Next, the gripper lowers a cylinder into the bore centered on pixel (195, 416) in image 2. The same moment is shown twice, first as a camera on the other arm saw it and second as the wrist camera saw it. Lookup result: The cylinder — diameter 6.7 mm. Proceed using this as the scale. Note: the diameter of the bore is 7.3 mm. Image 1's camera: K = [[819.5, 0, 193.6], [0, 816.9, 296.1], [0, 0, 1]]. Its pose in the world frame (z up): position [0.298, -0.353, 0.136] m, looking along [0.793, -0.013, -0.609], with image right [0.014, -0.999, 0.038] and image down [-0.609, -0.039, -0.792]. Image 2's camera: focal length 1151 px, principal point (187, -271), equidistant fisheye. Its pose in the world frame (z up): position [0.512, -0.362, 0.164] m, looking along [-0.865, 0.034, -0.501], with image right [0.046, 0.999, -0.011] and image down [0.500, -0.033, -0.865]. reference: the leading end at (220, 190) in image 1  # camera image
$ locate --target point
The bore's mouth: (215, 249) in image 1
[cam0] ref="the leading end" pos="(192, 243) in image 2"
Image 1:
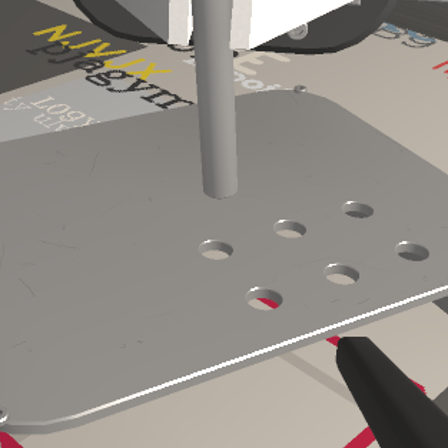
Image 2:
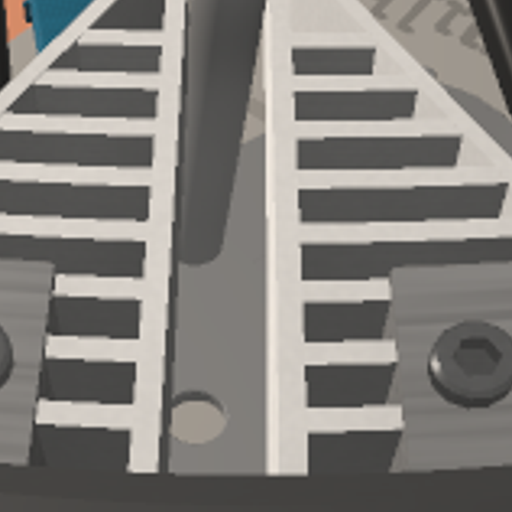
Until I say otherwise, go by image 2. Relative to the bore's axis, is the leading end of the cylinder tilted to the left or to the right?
left

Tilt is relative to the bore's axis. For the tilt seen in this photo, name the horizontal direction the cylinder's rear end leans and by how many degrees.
Right, 6°

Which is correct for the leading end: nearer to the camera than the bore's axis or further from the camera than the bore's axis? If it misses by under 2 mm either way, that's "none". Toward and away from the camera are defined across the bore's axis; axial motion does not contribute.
further

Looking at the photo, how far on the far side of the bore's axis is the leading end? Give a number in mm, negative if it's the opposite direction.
11.4

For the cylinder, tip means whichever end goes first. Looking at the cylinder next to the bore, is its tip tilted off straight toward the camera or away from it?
Its tip is tilted off toward the camera.

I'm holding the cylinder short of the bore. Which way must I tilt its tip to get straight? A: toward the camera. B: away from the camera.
B
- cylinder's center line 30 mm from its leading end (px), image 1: (213, 40)
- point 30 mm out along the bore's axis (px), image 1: (224, 125)
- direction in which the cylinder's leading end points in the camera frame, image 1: [0.06, 0.78, 0.63]
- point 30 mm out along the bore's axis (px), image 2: (193, 288)
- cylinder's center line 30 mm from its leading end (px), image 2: (220, 56)
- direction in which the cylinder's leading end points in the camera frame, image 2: [-0.09, 0.88, 0.48]
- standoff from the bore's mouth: 21.6 mm
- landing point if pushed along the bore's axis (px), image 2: (193, 337)
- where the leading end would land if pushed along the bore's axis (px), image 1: (214, 279)

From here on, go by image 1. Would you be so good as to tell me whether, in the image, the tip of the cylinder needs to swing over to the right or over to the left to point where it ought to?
It needs to swing 6° over to the left.
